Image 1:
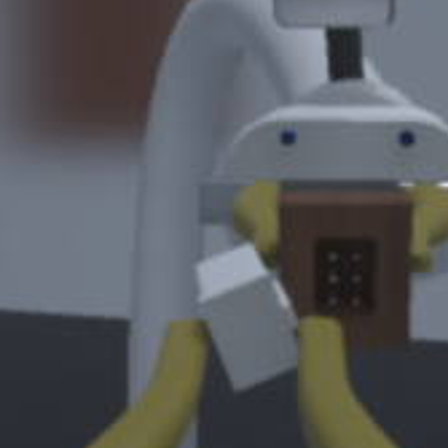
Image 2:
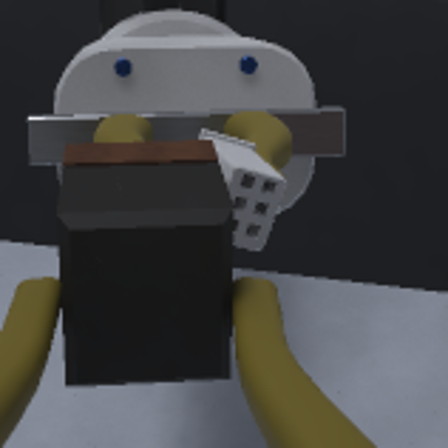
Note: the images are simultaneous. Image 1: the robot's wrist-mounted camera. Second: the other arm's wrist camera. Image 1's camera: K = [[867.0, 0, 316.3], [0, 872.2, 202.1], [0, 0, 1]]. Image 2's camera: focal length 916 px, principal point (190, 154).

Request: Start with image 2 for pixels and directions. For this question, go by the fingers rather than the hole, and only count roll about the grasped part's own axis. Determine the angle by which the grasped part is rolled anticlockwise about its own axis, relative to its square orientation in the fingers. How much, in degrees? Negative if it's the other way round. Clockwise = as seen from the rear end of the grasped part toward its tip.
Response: 20.0

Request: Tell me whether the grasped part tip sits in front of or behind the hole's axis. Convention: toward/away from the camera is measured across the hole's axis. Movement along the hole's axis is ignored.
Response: behind

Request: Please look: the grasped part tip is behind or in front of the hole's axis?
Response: behind

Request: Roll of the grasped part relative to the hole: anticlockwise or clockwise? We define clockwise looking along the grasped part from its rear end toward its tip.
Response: anticlockwise
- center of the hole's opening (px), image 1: (344, 277)
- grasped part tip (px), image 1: (236, 289)
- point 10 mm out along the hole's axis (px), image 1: (348, 292)
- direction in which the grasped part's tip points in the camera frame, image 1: [-0.20, -0.21, 0.96]
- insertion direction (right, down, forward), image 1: [-0.02, -0.16, 0.99]
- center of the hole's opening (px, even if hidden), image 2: (140, 217)
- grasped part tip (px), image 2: (248, 210)
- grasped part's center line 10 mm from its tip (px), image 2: (232, 191)
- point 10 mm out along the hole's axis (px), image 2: (139, 194)
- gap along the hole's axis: 4.1 mm
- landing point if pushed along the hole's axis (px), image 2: (252, 219)
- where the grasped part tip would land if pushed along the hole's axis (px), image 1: (238, 283)

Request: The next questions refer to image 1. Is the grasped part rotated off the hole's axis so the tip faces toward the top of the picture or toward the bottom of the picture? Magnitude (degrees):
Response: up, 2.9°

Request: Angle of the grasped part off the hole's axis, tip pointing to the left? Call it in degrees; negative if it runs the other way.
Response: 10.2

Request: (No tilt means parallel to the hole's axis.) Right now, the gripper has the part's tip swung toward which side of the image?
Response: Left
